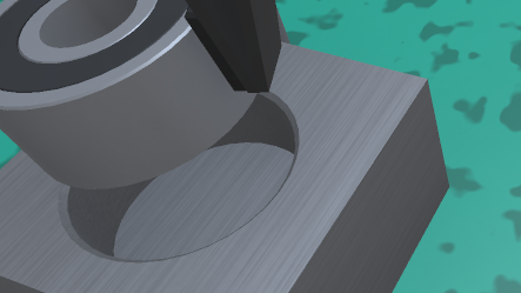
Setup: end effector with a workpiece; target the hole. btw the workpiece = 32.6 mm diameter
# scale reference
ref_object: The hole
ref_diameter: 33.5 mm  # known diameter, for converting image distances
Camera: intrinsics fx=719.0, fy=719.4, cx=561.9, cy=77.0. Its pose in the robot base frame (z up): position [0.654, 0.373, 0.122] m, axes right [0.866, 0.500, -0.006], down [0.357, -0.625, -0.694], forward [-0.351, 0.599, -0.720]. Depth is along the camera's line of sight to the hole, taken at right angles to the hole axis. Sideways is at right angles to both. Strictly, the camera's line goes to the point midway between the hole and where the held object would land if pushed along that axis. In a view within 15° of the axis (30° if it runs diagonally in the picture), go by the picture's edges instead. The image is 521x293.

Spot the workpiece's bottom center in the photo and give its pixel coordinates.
[153, 97]
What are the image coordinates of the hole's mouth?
[183, 161]
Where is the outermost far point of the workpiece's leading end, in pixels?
[121, 46]
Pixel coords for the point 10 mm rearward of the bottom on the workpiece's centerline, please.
[115, 48]
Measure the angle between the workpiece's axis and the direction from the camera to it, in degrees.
55
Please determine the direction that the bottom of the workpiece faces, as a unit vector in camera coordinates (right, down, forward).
[0.12, 0.69, 0.71]
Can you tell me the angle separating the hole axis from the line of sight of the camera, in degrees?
45
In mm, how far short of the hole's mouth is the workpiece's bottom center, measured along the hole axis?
12 mm
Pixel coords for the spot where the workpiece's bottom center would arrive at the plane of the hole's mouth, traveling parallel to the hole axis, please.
[183, 146]
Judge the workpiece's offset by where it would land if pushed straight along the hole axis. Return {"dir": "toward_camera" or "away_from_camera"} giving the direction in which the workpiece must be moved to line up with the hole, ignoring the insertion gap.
{"dir": "toward_camera"}
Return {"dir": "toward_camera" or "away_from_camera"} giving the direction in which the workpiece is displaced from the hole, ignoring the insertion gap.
{"dir": "away_from_camera"}
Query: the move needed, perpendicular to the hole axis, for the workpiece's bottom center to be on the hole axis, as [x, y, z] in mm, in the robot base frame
[2.3, -2.0, 0.0]
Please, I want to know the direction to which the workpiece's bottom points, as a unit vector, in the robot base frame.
[0.10, 0.06, -0.99]
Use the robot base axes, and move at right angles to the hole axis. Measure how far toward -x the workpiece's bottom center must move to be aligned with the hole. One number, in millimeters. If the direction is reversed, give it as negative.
-2
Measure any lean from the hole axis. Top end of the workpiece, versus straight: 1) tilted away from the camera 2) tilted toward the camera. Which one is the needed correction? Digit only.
2
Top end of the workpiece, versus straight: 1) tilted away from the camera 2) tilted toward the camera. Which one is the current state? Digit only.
1
